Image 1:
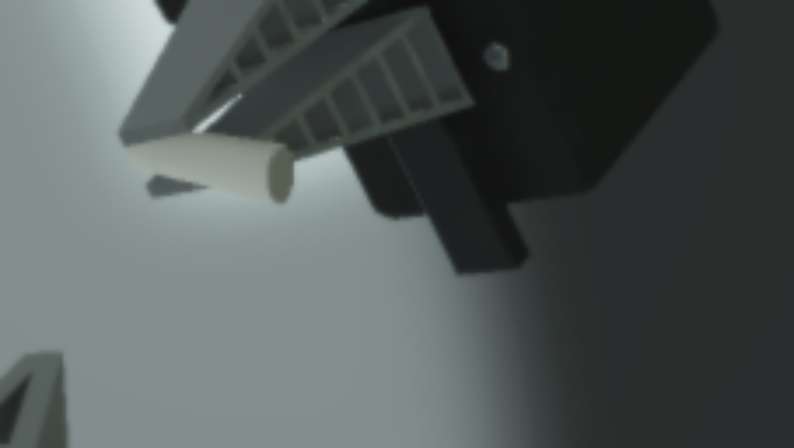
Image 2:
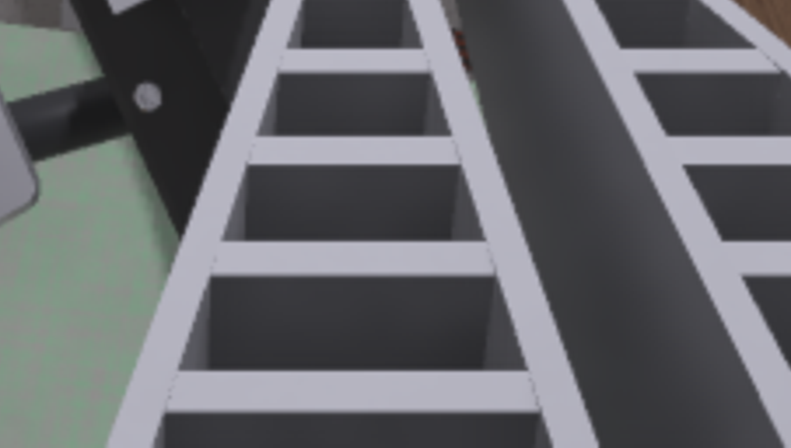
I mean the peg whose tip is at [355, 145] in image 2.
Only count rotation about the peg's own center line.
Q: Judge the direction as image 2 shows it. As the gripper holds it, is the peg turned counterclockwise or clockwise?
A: Counterclockwise
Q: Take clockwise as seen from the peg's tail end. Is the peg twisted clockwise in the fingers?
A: No
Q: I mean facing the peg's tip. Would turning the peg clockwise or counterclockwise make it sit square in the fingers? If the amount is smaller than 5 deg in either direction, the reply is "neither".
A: Counterclockwise
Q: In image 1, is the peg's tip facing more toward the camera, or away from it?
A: Toward
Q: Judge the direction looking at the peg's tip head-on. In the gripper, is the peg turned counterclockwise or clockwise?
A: Clockwise
